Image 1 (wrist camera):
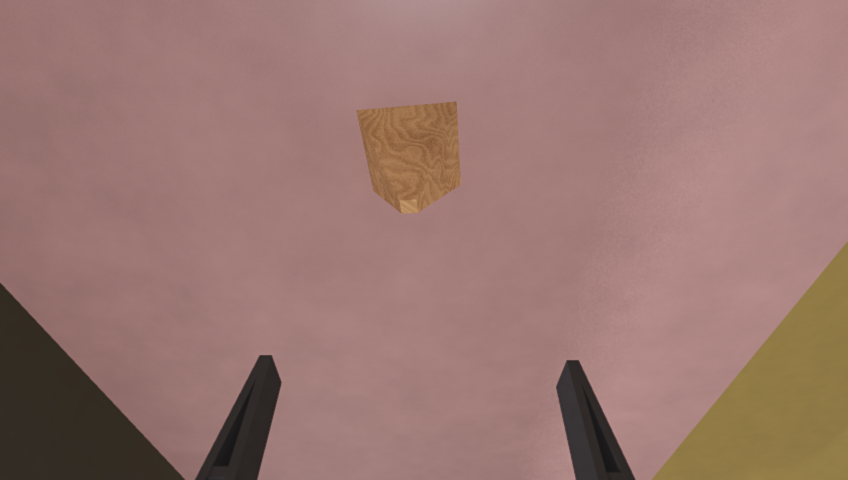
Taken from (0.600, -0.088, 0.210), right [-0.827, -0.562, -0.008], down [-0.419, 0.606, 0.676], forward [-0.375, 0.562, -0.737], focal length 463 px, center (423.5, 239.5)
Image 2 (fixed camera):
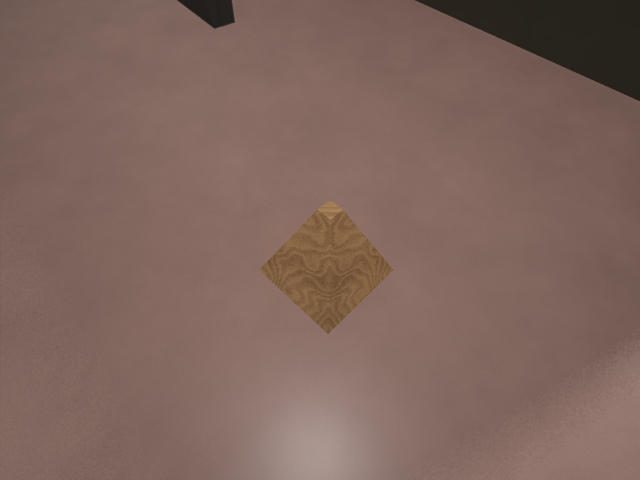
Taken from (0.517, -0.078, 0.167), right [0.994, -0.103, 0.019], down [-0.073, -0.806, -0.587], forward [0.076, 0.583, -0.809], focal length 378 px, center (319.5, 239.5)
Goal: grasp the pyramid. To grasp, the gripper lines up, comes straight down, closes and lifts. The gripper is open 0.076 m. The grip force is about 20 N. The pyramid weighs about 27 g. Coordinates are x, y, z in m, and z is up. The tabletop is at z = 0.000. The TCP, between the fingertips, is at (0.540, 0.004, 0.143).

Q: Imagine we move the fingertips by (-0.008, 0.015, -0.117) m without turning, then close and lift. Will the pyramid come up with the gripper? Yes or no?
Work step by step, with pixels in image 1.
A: Open fingertips: (339, 172) and (498, 175)
Their height above the table: 0.026 m
Way in: clear.
The fingers overlap it by 0.022 m from their tips.
Width at the pads: 0.027 m
Once gripped, the pads press on it about 25° from head-on.
Weight: about 27 g
Center of mass: (411, 164), 0.003 m horizontally from the middle of where it's gripped
The pads can hold that.
Answer: Yes
